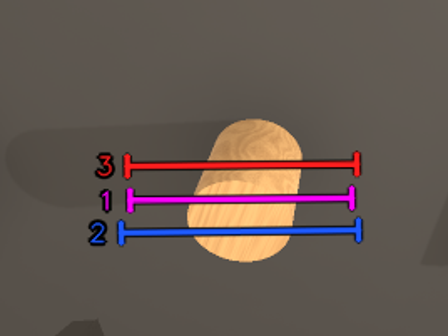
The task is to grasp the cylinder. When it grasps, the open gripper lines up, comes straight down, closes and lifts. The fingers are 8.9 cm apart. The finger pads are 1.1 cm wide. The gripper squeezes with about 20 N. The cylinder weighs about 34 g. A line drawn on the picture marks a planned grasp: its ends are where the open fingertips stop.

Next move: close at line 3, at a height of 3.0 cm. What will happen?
It's held firmly, and lifts cleanly.
